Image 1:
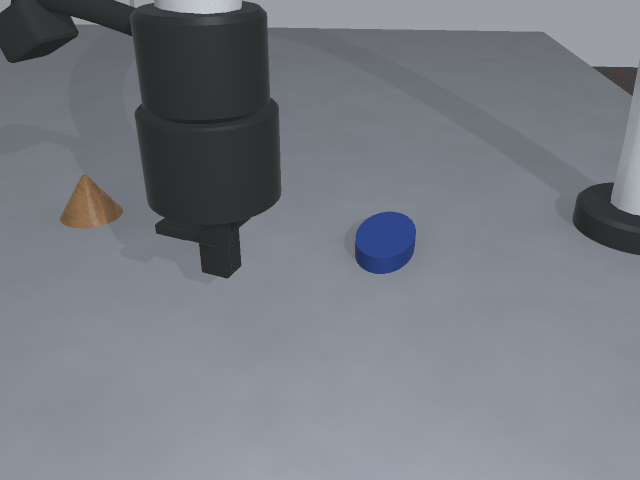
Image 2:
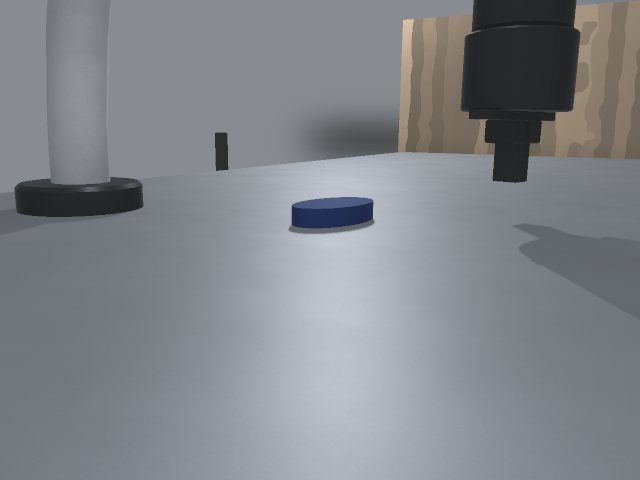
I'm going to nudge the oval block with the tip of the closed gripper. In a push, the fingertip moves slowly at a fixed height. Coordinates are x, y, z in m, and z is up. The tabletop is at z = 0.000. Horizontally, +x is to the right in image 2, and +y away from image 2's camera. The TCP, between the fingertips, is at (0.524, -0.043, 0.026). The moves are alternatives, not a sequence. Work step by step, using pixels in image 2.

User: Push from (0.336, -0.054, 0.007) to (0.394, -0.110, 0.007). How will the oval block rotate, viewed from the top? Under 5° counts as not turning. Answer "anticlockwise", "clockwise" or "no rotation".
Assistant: Center of mass: (334, 211)
Path: (246, 207) to (330, 221)
Looking along the push, its line passes 0.034 m right of the center of mass.
Pushing on the right turns it counterclockwise.
Answer: anticlockwise

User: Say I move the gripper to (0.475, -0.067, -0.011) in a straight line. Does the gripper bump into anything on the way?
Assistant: Path of the gripper's tip: (509, 181) to (445, 237)
Height above the table: 0.026 m to -0.011 m
After 0.047 m, a finger hits the table at (453, 219).
Answer: Yes.

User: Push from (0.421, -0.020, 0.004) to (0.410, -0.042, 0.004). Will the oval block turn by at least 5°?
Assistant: Center of mass: (334, 211)
Path: (362, 205) to (349, 209)
The line of the push goes through the center of mass.
That leaves almost no lever to turn it.
Answer: No.

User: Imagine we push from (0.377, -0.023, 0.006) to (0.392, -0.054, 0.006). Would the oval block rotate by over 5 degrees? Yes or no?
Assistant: Center of mass: (334, 211)
Path: (305, 203) to (325, 209)
The line of the push goes through the center of mass.
That leaves almost no lever to turn it.
Answer: No
